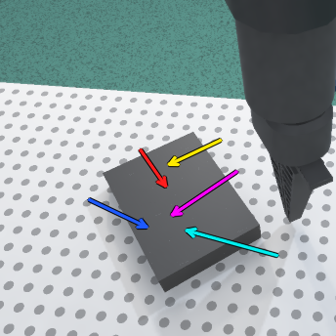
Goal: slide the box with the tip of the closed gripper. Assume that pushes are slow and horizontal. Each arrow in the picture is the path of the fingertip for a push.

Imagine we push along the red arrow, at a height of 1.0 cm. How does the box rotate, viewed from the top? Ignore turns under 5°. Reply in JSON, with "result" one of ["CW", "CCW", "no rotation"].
{"result": "no rotation"}
